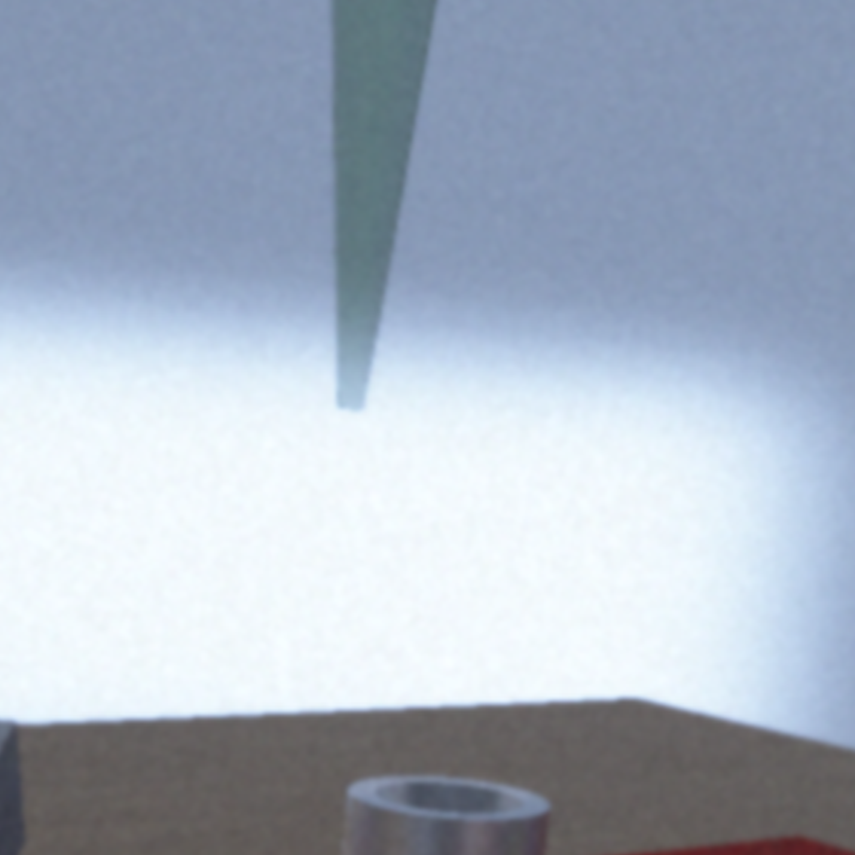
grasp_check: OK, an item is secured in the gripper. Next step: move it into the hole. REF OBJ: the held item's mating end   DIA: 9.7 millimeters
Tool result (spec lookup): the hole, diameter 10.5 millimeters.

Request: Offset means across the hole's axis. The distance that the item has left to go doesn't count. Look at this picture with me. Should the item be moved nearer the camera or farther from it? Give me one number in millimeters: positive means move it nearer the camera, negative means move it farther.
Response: +5 mm
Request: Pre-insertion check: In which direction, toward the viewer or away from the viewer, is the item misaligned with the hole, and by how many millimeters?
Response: Away from the viewer, 5 mm
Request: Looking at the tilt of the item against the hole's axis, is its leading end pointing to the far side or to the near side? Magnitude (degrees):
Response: Far side, 1 deg
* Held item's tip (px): (350, 409)
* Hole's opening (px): (449, 797)
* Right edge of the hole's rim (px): (523, 802)
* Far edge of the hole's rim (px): (448, 782)
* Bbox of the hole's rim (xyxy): [375, 781, 523, 813]
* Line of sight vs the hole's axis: 79 deg
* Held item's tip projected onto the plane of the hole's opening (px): (321, 773)
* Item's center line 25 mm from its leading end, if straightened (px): (378, 52)
